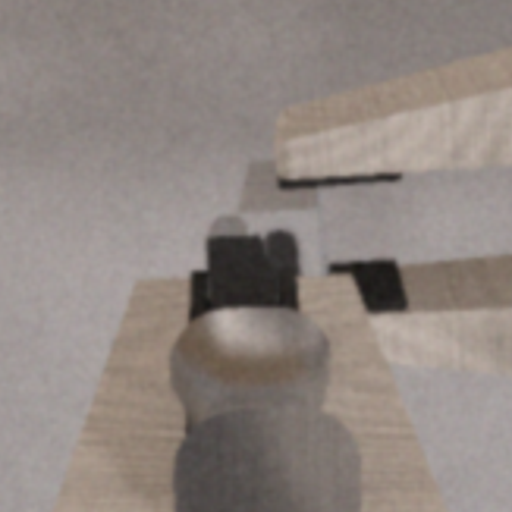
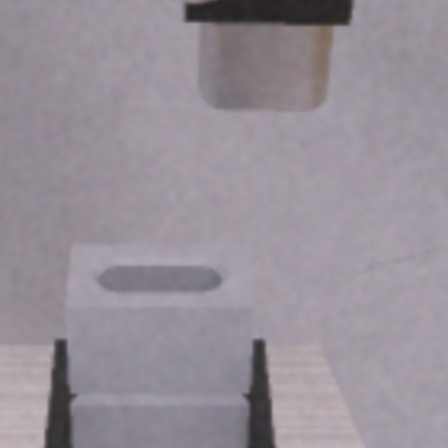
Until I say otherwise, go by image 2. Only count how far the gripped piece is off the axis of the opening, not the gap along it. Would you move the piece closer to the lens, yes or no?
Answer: Yes
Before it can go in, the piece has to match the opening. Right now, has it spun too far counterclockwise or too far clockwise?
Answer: clockwise
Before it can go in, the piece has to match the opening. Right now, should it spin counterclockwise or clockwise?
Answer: counterclockwise
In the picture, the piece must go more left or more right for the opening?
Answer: More left
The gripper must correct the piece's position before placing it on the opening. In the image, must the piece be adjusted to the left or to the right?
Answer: To the left
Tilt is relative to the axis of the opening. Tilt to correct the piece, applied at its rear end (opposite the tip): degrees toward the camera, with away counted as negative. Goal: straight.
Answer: -8.8°
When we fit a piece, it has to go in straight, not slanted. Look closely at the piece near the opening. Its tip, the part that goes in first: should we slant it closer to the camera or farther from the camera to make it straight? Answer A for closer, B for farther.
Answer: A
